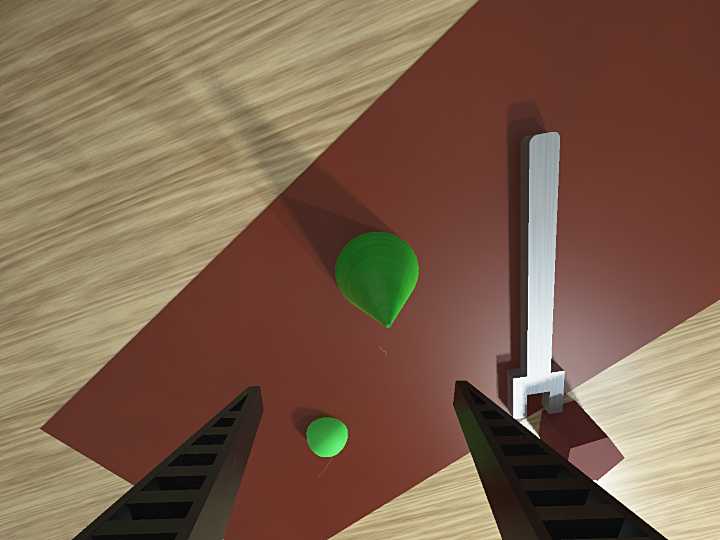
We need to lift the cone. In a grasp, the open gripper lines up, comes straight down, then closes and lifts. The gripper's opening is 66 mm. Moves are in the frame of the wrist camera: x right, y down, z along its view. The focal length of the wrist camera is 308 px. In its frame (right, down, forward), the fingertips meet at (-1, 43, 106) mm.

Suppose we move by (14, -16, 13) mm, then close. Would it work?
No

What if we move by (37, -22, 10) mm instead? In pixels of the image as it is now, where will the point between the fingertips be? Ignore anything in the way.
(457, 325)

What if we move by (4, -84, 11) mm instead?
(368, 162)

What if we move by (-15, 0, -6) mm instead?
(311, 403)

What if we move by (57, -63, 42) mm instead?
(478, 228)

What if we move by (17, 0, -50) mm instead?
(448, 506)

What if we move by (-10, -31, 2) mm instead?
(330, 303)

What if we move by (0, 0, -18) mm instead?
(358, 421)

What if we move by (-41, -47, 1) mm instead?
(241, 257)
